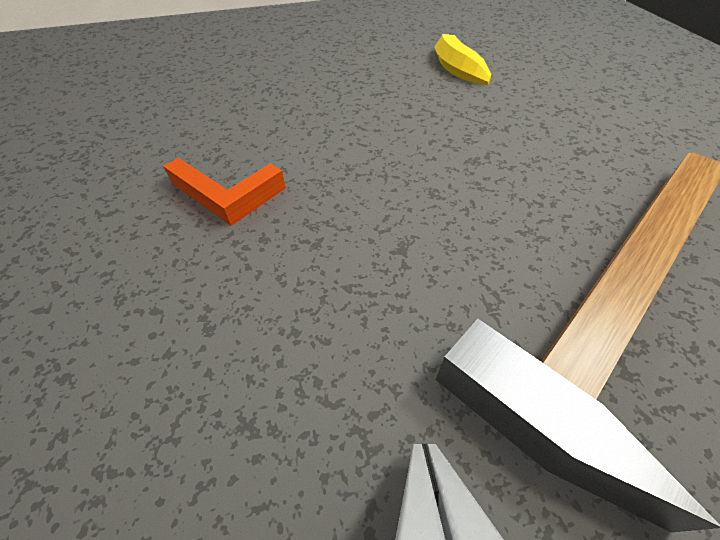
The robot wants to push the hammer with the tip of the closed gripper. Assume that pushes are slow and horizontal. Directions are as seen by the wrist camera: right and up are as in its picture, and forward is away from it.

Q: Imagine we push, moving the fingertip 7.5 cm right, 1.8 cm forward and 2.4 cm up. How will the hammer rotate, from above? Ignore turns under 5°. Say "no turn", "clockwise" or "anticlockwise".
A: no turn

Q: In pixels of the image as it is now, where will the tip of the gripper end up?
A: (565, 390)

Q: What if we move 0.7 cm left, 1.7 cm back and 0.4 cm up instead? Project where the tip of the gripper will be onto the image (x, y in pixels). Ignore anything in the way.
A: (414, 466)

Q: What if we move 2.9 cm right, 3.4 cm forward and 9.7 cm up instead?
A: (466, 249)

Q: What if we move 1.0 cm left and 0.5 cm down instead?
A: (403, 466)

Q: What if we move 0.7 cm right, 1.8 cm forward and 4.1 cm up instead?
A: (431, 356)

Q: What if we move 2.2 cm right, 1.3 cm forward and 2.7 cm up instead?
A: (464, 386)
